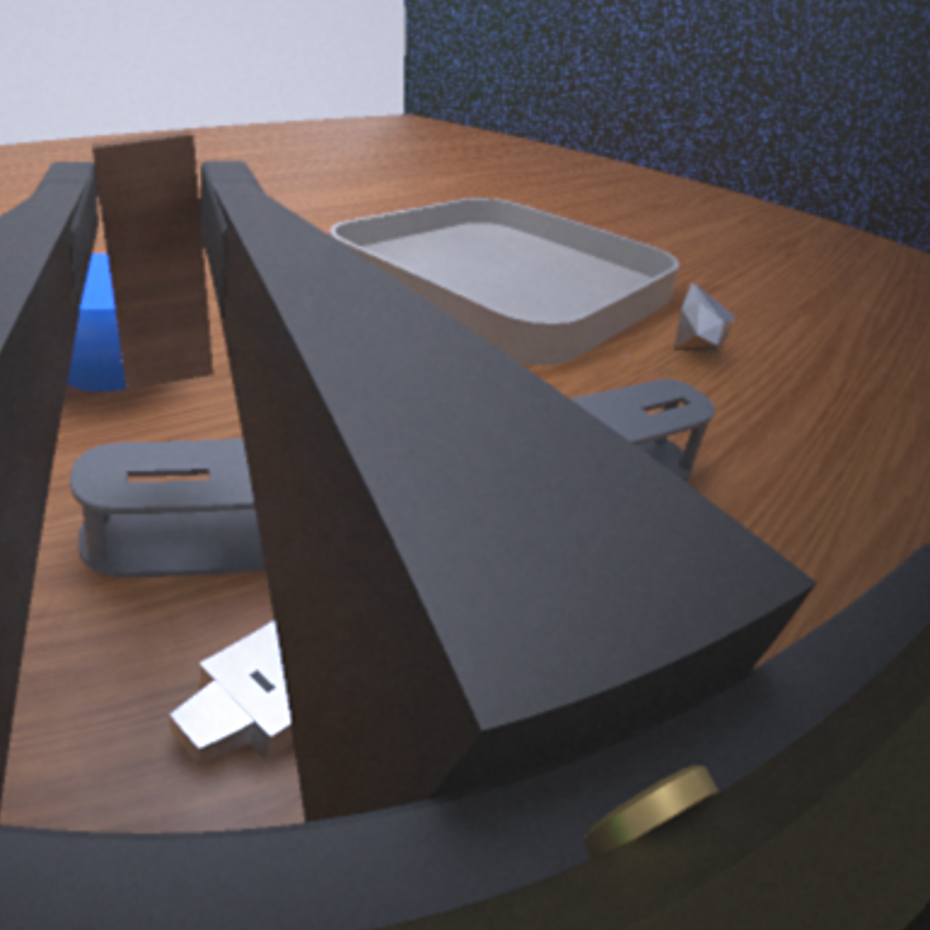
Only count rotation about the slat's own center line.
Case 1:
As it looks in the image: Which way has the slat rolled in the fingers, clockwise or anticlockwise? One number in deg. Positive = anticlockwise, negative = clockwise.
7
